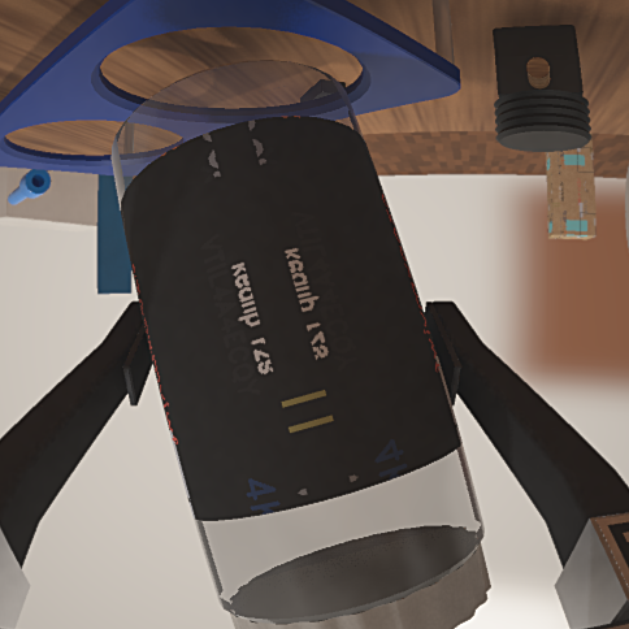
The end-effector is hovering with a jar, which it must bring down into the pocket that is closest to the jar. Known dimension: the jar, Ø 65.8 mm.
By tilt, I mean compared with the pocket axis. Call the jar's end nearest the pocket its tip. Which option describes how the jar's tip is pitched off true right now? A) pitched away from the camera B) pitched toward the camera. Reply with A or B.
A
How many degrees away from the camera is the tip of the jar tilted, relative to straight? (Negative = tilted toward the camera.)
16°
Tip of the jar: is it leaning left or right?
Left.
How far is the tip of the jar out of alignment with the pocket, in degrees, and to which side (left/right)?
14 degrees, left
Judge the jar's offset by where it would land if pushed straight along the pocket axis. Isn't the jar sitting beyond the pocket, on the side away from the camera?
Yes
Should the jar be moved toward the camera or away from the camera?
toward the camera
